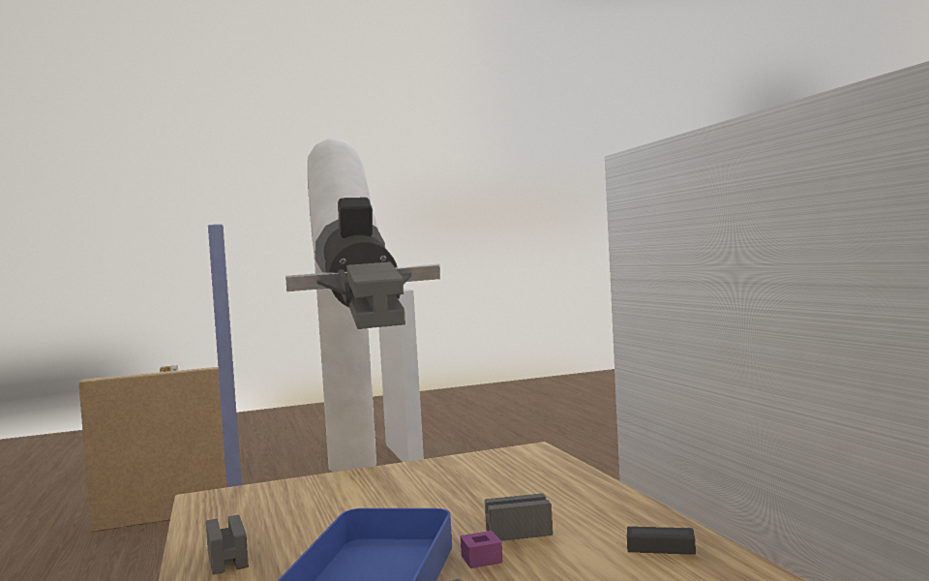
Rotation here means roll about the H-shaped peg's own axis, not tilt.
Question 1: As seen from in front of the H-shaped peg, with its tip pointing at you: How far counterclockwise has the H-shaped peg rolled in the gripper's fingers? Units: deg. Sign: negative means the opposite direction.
0

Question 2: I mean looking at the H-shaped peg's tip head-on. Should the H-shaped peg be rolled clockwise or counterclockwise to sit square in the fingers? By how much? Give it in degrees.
0 degrees
